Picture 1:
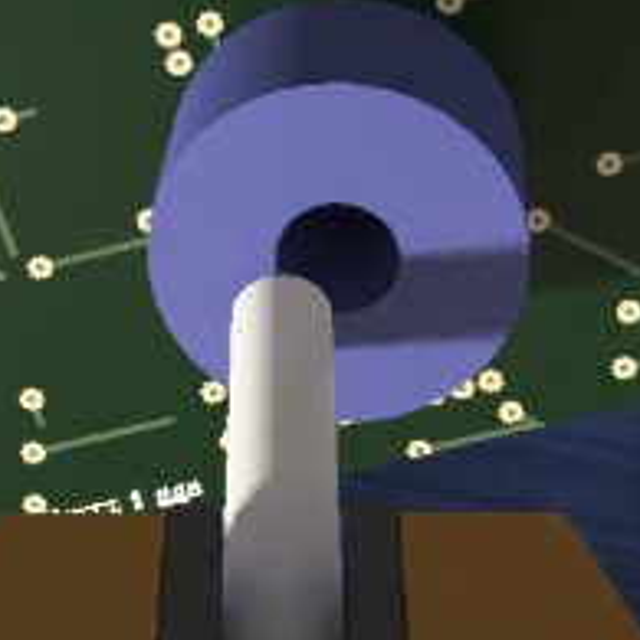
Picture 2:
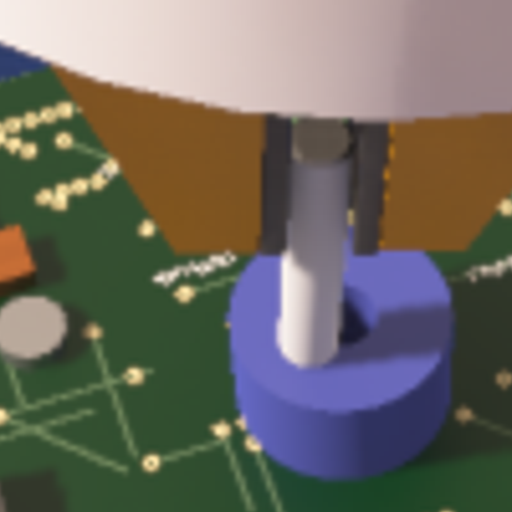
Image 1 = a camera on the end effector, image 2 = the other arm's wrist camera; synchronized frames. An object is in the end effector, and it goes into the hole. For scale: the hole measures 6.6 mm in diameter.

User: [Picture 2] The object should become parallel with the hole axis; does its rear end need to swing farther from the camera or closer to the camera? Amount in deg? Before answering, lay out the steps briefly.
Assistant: If it were straight, the object would be seen about 32° from end-on
It's seen about 28° from end-on
Its rear end leans 32 - 28 = 4° closer to the camera, so its tip points farther from the camera
Answer: 4 degrees farther
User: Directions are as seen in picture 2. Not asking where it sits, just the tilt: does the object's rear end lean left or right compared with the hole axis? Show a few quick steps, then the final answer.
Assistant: Tip at (308,343)
30 mm back along its center line: (319,169)
If it were straight, that would be at (296,144)
The difference has a component of 22.4 px right
At about 12.55 px/mm, that's 22.4 / 12.55 = 1.8 mm
Its rear end leans asin(1.8 / 30) = 3° that way, so its tip points left
Answer: right
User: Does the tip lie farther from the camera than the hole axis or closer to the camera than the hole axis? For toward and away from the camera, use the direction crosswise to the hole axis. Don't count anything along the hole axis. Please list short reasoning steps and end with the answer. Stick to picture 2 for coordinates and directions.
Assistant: Picture 2: tip at (308,343), hole at (340,315)
Picture 1: tip at (282,312), hole at (337,258)
Let g be the gap along the axis, d the offset away from picture 2's camera, and s the offset to the right in picture 2
s ≈ -2.9 mm
In picture 2 it looks -2.4 mm out along the axis: 0.54 g + 0.84 d + 0.01 s = -2.4
In picture 1 it looks 3.0 mm out along the axis: 0.47 g - 0.88 d - 0.07 s = 3.0
Solving: g = 0.3 mm, d = -3.0 mm
Answer: closer
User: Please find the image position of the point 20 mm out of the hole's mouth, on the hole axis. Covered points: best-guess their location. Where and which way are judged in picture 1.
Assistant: (320,471)
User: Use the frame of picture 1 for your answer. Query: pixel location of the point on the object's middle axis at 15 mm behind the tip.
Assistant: (282,491)
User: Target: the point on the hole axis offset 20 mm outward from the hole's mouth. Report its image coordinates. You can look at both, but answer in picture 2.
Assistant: (334,186)
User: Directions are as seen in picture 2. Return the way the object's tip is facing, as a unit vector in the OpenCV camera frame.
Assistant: [0.02, 0.49, 0.87]
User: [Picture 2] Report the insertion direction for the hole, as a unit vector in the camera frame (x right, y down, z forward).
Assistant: [0.08, 0.56, 0.83]
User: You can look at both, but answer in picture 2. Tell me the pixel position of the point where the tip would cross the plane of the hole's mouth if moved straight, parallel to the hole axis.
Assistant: (308,345)
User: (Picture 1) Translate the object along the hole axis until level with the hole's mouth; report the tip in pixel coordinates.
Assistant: (282,308)
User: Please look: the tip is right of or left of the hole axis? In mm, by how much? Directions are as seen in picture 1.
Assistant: 2.6 mm left
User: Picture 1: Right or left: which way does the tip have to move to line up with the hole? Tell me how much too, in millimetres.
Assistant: 2.6 mm right
